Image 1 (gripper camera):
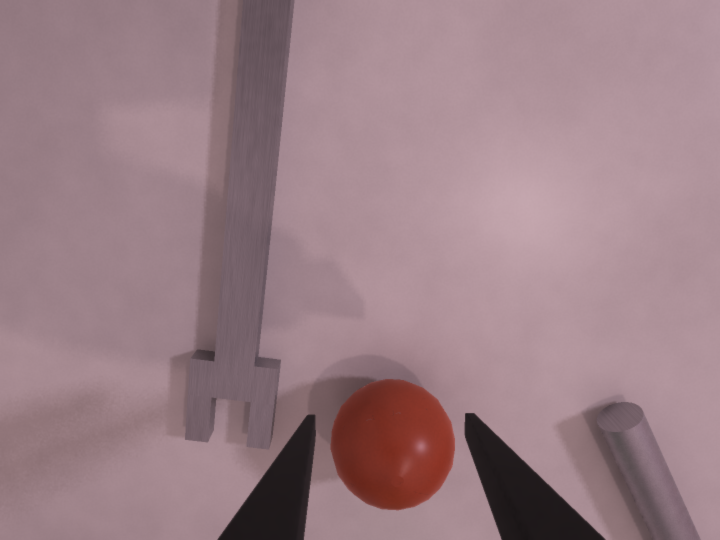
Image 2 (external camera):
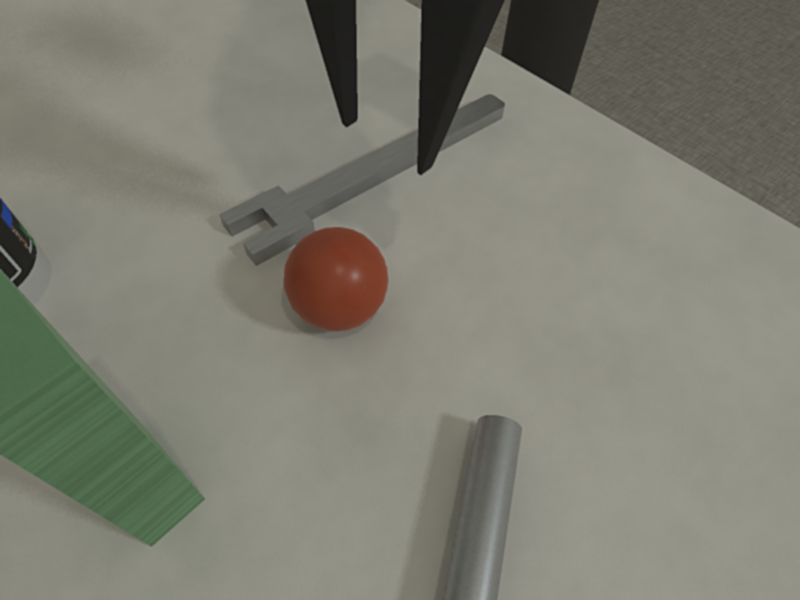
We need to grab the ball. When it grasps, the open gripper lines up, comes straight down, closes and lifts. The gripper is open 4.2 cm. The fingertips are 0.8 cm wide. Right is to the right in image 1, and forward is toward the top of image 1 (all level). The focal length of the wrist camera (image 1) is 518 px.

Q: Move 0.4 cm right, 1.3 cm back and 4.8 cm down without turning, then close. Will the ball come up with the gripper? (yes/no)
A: no

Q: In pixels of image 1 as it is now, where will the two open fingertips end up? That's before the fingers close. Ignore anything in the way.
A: (336, 389) and (447, 388)

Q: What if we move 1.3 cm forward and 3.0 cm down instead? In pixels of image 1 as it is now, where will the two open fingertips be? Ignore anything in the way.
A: (321, 340) and (447, 339)

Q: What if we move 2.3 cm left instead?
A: (234, 425) and (384, 423)

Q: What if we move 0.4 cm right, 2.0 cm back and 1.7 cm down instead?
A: (334, 453) and (464, 451)

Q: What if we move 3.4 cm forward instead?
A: (312, 309) and (470, 307)
